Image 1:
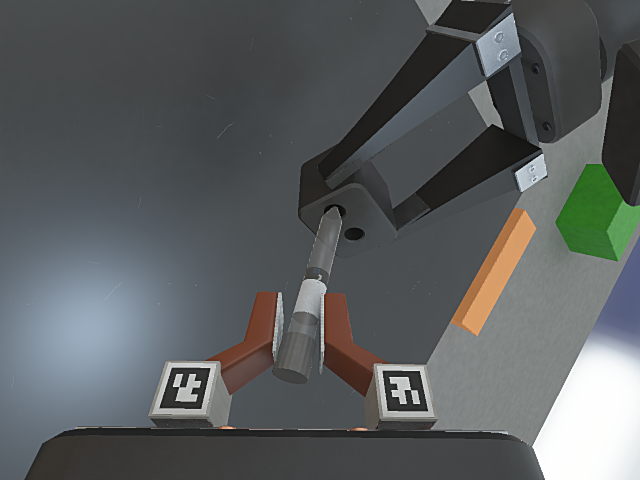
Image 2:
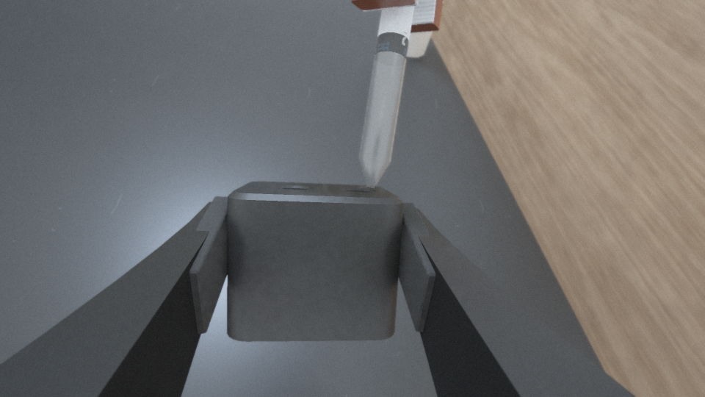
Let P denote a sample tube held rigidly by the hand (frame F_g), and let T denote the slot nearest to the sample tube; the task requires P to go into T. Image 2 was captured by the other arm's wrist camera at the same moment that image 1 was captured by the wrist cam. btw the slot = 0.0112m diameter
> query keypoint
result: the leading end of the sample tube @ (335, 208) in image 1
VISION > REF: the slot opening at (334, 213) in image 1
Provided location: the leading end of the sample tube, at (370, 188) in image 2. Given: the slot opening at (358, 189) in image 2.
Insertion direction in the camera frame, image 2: [-0.05, 0.99, 0.13]
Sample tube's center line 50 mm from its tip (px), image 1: (314, 285)
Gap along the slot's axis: 1.0 mm
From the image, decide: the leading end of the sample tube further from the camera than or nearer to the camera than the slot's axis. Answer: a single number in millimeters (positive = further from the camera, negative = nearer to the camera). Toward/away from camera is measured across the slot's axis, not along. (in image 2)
-2.1
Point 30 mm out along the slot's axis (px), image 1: (335, 256)
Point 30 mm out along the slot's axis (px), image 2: (363, 98)
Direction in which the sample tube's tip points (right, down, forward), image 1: [0.21, -0.72, 0.66]
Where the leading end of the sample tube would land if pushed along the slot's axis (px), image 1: (335, 207)
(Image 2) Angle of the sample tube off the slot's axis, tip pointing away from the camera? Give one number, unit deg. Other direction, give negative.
-10
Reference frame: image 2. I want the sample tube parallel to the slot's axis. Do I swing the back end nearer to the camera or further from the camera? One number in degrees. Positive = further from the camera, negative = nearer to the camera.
-10
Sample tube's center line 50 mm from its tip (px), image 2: (392, 42)
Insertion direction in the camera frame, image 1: [0.00, -0.75, 0.67]
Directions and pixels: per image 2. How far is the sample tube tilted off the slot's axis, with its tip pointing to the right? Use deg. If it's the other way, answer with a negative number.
-6
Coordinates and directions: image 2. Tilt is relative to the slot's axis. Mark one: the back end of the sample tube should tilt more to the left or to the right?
left
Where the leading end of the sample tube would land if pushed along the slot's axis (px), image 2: (369, 191)
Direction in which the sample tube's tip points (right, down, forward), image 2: [-0.16, 0.99, -0.05]
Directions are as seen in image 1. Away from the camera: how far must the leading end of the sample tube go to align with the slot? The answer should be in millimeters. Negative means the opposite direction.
+4.3
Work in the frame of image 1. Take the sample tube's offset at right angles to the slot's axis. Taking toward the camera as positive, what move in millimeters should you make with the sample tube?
-4.3 mm
